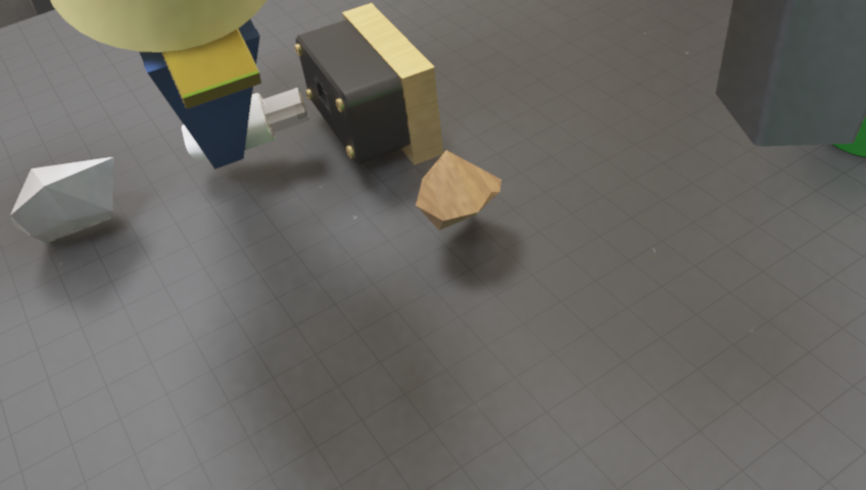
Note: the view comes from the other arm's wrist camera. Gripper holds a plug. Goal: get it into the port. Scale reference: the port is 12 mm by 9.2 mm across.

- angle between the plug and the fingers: 102°
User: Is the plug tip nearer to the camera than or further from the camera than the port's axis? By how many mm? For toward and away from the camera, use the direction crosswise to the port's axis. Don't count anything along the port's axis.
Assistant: 1 mm nearer
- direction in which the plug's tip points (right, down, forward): [0.95, -0.32, 0.00]
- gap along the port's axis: 8 mm
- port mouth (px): x=322, y=95
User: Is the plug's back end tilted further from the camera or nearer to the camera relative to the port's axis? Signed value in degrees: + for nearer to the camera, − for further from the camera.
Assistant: -15
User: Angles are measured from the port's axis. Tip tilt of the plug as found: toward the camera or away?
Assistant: As found, the tip is tilted 15° toward the camera.
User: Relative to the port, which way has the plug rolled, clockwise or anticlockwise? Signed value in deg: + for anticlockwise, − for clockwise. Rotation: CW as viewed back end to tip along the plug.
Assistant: -23
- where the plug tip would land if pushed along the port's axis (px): x=323, y=97
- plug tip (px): x=303, y=104
